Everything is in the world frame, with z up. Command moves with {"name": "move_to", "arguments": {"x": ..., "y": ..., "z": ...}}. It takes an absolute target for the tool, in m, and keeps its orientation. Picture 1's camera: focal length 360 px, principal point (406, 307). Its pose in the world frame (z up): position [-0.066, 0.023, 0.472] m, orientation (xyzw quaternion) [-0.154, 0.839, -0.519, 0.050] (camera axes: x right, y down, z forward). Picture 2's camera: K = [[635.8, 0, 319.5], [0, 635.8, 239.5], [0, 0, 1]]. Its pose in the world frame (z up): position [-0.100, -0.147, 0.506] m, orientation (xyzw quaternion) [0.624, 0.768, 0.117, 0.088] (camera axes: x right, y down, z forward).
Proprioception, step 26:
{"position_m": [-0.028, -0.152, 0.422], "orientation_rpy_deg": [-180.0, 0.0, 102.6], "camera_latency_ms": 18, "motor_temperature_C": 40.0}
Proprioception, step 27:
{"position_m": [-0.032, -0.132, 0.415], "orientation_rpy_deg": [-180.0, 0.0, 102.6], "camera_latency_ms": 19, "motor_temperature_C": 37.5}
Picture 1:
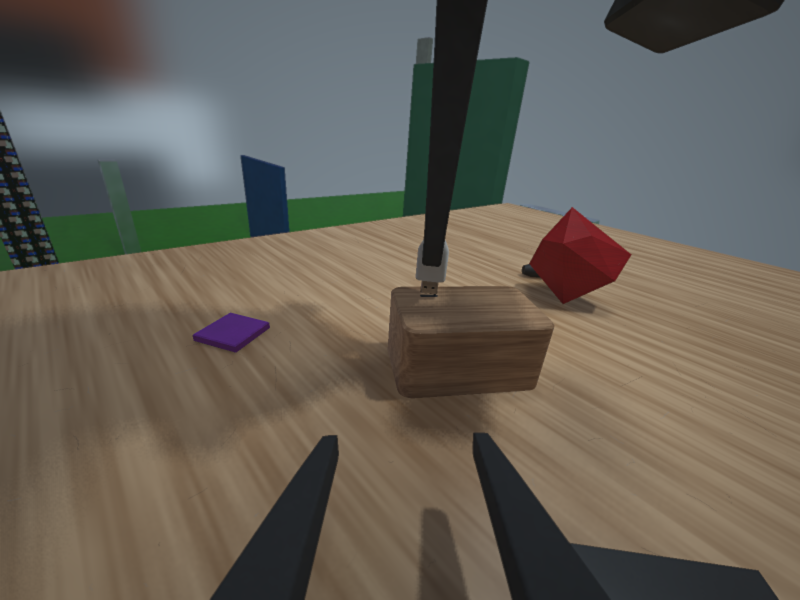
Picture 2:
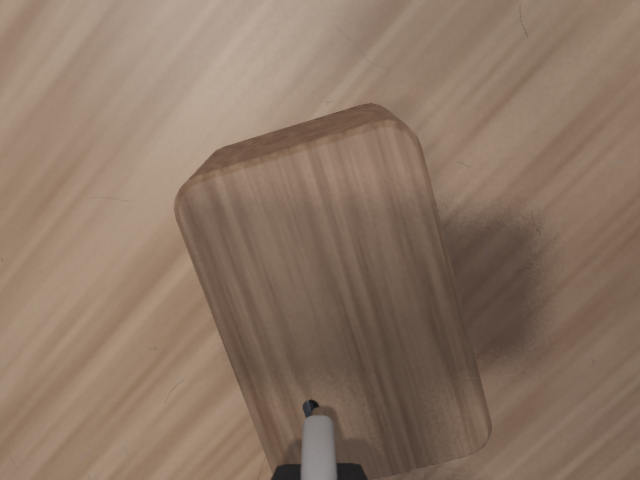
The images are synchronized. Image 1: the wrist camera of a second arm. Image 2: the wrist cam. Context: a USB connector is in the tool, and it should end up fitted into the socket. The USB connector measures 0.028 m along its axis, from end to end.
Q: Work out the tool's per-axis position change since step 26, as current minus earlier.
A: [-0.004, 0.020, -0.007]

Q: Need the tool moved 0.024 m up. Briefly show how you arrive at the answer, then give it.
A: Now at [-0.032, -0.132, 0.415]
Move by [0.000, 0.000, 0.024]
x: -0.032 + 0.000 = -0.032
y: -0.132 + 0.000 = -0.132
z: 0.415 + 0.024 = 0.439
Final answer: {"name": "move_to", "arguments": {"x": -0.032, "y": -0.132, "z": 0.439}}
